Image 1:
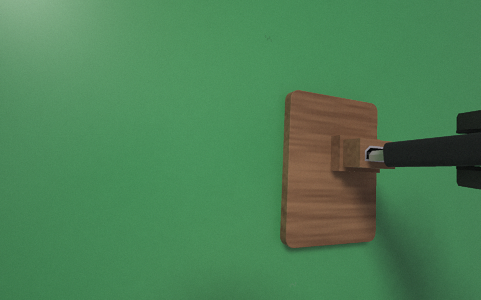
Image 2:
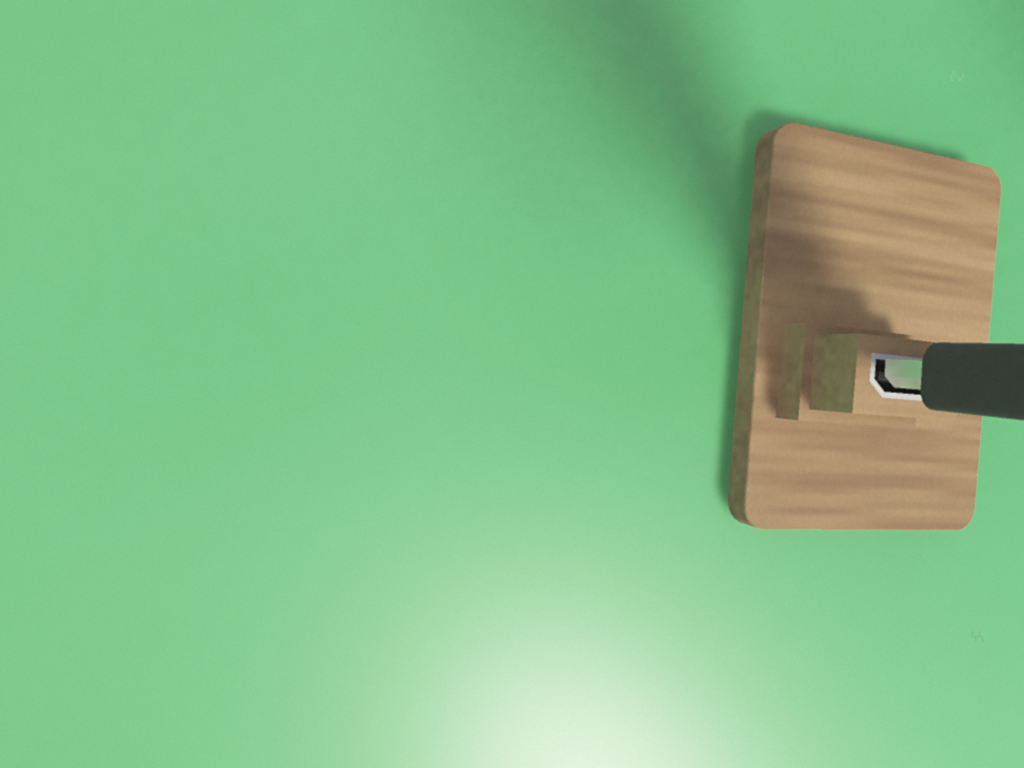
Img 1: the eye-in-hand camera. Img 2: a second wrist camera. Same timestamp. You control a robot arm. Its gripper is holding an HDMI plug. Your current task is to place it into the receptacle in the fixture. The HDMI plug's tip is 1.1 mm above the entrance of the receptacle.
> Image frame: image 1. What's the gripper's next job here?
Tilt the HDMI plug's rear end 2.1° toward the bottom of the picture, pivoting on its tip. Roll it 3.8° clockwise, as seen from its rear end. Move the HDMI plug 1 mm toward the top of the picture. Then slide it straight in.
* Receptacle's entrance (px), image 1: (378, 154)
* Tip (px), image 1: (379, 156)
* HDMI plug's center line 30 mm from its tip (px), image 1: (454, 151)
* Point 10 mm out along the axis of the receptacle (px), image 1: (398, 153)
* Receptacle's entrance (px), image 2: (909, 378)
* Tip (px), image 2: (917, 373)
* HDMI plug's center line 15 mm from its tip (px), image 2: (1002, 378)
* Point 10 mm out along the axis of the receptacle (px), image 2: (962, 379)
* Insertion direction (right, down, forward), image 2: [-0.34, -0.04, 0.94]
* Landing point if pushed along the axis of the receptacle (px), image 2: (911, 373)
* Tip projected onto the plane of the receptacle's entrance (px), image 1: (377, 156)
